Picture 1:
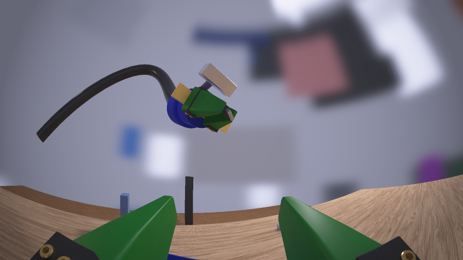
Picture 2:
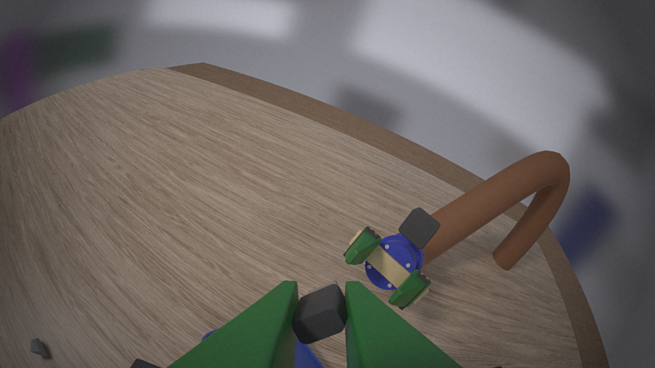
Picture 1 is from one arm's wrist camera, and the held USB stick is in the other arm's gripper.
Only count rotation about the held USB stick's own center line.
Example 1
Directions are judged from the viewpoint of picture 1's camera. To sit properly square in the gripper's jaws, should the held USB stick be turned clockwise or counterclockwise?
counterclockwise
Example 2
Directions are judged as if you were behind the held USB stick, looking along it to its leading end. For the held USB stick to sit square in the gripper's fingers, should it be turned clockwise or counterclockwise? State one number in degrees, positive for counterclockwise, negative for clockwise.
-26
